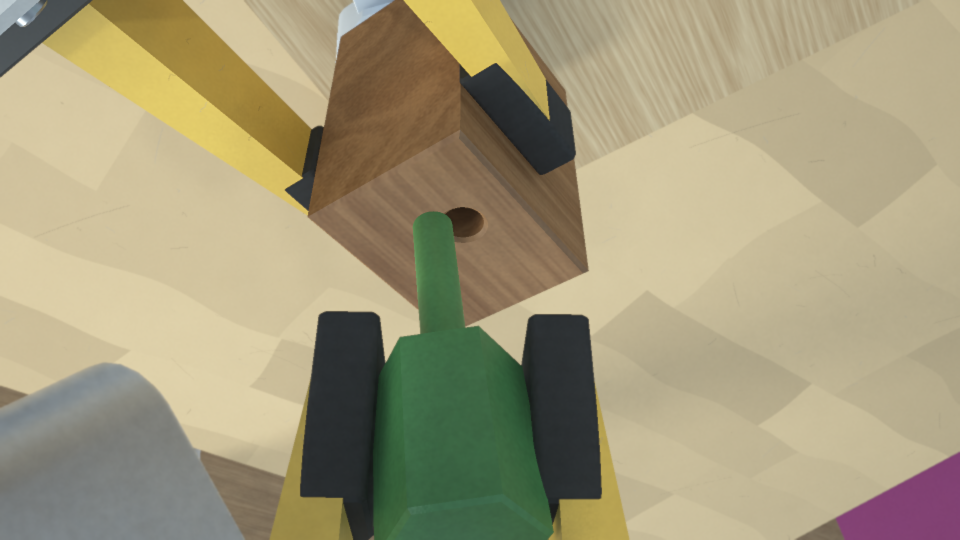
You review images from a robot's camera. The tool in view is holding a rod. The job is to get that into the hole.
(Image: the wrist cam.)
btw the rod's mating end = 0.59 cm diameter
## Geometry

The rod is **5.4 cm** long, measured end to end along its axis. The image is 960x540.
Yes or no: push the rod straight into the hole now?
No. Swing the rod's tail end 5° left and 7° to the far side, pivoting on its tip. Shift the rod 4.8 mm right and 7.0 mm to the far side. Then slide it straight in.
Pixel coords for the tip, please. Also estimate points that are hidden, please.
(432, 223)
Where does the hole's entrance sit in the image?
(462, 225)
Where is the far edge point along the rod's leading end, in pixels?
(432, 234)
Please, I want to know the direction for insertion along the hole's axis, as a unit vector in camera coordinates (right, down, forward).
[-0.01, -0.74, 0.67]
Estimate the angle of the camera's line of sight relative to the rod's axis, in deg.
38°
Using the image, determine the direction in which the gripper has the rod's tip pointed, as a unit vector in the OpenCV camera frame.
[-0.10, -0.65, 0.75]
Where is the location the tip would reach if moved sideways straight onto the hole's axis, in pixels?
(462, 256)
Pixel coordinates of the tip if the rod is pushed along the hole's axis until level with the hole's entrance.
(433, 192)
